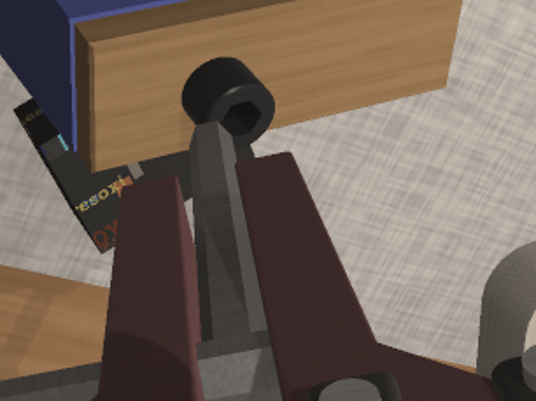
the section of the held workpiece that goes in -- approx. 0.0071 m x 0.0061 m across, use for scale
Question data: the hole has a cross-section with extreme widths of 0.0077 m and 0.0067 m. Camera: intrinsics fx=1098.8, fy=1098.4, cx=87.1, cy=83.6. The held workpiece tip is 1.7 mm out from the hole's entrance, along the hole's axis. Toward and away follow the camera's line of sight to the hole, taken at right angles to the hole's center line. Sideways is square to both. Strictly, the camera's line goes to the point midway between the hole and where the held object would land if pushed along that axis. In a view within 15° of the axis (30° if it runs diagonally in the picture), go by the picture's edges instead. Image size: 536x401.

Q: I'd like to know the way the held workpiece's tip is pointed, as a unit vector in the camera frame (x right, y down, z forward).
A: [0.07, -0.22, 0.97]
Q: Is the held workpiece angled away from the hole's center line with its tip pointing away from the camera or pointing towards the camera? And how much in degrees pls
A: away, 31°
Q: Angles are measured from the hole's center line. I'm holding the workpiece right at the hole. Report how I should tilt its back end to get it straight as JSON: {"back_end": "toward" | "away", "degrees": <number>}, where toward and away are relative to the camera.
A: {"back_end": "away", "degrees": 31}
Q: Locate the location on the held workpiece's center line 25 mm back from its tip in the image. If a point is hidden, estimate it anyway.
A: (216, 187)
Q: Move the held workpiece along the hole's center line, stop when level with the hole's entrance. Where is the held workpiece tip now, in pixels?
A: (205, 134)
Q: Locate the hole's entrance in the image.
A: (241, 119)
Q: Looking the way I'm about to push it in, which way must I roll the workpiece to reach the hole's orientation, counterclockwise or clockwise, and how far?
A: Clockwise, 10°.
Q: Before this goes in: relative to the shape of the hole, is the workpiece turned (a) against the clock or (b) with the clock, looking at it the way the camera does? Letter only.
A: a
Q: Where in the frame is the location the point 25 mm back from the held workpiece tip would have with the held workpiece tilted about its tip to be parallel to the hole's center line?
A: (284, 234)
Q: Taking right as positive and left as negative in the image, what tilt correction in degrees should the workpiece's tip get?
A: -7°
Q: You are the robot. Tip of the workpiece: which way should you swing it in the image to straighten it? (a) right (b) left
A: b
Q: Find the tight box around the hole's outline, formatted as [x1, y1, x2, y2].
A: [221, 100, 260, 137]
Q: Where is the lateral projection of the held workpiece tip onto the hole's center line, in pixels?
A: (245, 124)
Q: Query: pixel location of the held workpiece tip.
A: (210, 140)
